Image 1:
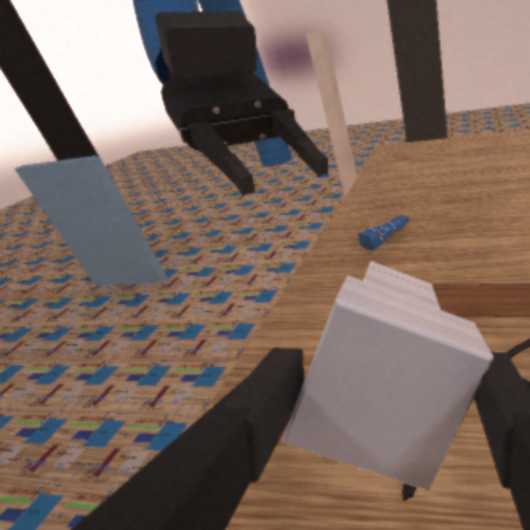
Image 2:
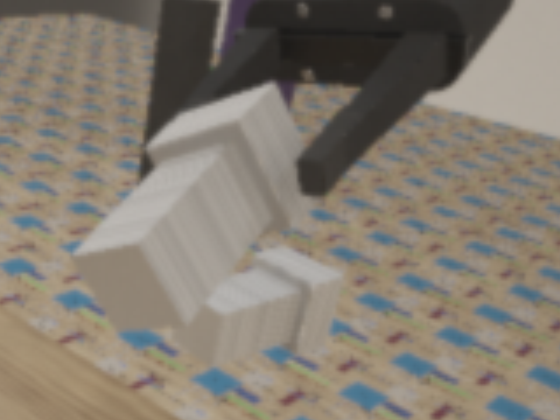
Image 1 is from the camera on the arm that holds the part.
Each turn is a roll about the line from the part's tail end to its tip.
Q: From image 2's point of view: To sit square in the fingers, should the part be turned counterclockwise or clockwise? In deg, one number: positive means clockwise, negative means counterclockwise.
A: 21
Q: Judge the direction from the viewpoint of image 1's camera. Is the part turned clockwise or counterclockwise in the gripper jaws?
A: clockwise
